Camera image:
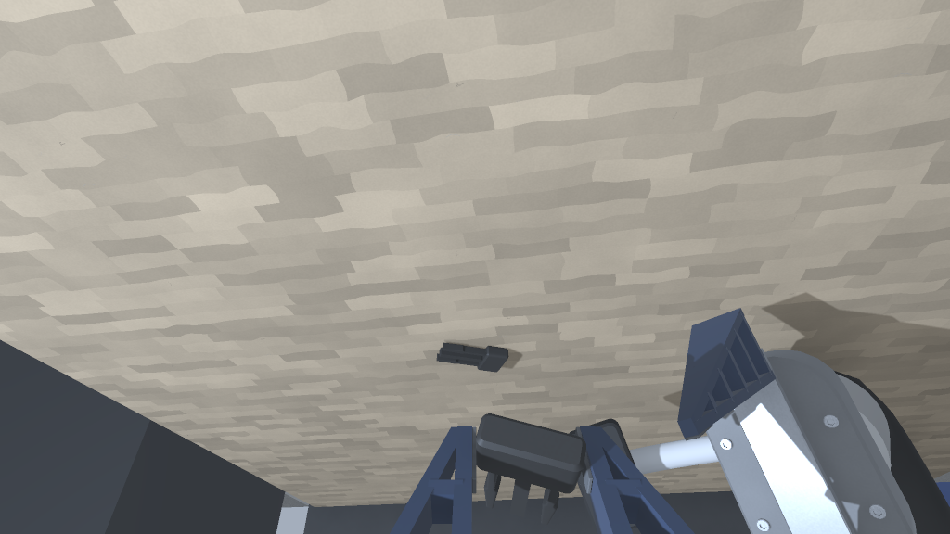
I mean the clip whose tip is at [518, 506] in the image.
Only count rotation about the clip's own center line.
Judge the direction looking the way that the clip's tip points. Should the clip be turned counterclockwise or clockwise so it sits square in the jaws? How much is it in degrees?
counterclockwise, 16°

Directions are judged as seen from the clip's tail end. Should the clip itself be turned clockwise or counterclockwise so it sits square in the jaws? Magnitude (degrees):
counterclockwise, 16°

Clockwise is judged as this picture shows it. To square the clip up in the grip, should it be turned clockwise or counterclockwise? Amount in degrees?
counterclockwise, 16°
